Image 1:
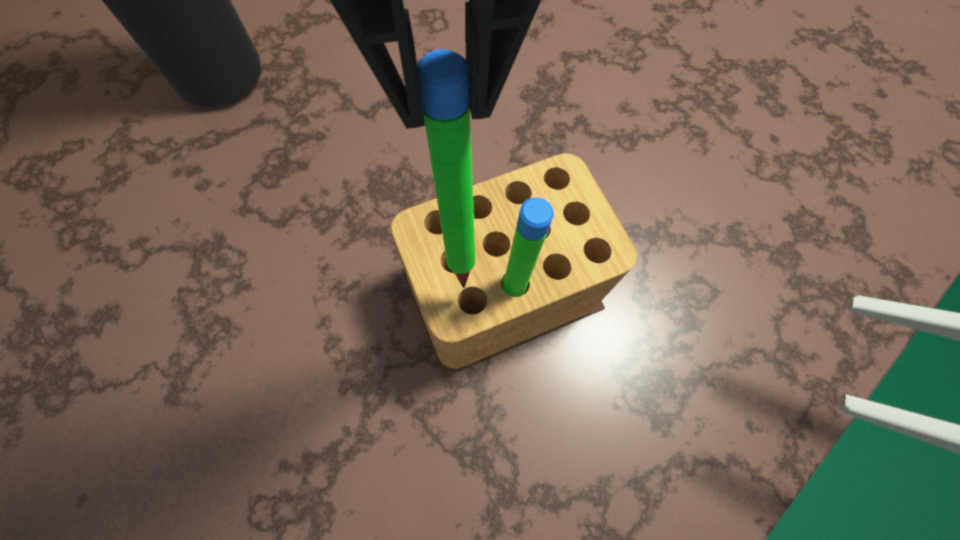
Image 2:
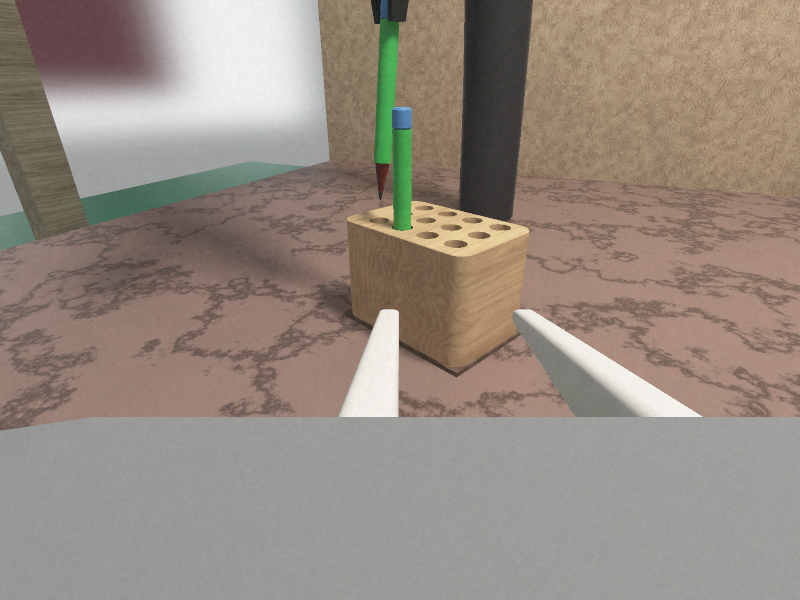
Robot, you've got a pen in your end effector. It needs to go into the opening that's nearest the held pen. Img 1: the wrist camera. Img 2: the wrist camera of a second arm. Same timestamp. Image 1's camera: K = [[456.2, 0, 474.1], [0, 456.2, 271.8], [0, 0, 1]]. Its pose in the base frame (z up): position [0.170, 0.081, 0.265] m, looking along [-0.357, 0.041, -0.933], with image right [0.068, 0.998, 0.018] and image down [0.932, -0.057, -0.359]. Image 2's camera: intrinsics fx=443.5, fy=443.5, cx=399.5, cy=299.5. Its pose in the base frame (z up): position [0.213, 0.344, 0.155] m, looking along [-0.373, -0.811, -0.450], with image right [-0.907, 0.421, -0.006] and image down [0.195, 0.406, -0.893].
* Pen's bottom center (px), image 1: [463, 286]
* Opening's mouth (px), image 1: [472, 300]
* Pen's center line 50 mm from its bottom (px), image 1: [457, 221]
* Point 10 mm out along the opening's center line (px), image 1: [472, 293]
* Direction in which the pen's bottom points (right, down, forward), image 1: [0.02, 0.45, 0.89]
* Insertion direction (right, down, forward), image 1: [-0.02, 0.36, 0.93]
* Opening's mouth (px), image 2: [379, 220]
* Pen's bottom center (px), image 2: [380, 200]
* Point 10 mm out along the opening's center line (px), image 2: [379, 205]
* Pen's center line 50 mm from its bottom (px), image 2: [384, 115]
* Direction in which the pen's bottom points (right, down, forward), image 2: [-0.07, 0.92, 0.39]
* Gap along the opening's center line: 11.7 mm
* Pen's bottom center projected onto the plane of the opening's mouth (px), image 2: [380, 218]
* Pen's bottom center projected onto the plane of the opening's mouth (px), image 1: [463, 295]
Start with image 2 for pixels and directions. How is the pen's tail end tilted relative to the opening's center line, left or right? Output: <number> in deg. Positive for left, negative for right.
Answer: -5
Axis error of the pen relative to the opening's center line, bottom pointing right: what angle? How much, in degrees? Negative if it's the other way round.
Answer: -5
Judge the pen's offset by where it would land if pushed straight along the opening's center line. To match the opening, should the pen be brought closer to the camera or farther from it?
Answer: Closer
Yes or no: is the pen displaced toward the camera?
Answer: No
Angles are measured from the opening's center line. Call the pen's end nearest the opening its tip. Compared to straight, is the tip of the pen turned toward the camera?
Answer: Yes
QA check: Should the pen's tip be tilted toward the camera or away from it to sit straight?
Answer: The tip should be tilted 4° away from the camera.
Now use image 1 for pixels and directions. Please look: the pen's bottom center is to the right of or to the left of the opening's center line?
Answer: Left
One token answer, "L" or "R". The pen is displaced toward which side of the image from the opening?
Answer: L
